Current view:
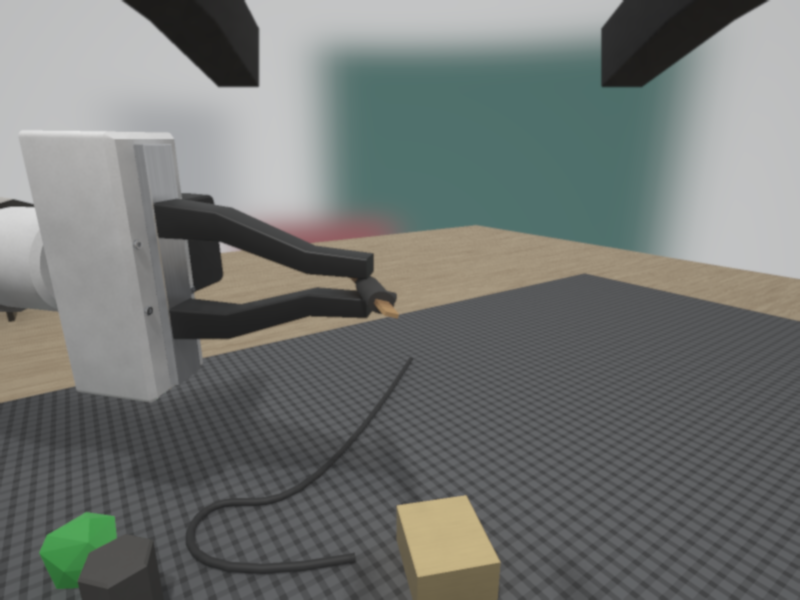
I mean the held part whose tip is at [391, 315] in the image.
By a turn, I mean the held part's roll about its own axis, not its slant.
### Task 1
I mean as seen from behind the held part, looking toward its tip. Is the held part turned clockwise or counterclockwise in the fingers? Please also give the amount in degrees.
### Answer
counterclockwise, 18.2 deg
